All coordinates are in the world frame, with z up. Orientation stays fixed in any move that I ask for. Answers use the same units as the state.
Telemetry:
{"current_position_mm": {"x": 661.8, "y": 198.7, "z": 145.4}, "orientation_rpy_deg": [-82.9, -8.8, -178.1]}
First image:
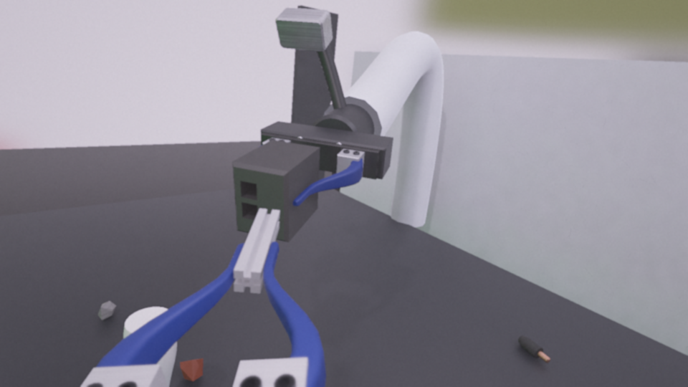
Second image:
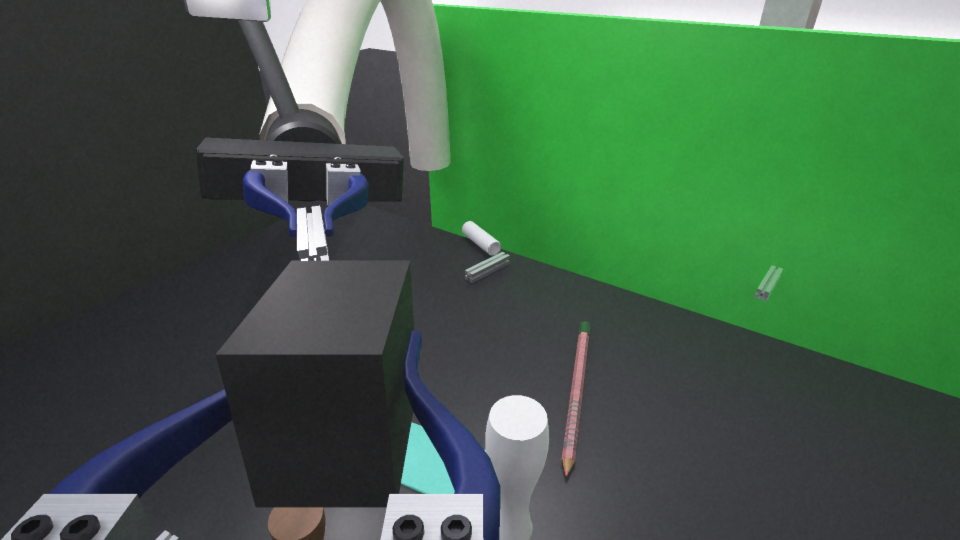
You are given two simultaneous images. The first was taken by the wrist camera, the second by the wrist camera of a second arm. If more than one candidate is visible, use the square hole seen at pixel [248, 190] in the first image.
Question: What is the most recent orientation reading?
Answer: [-82.9, -8.8, -178.1]

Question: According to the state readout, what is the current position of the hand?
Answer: {"x": 661.8, "y": 198.7, "z": 145.4}
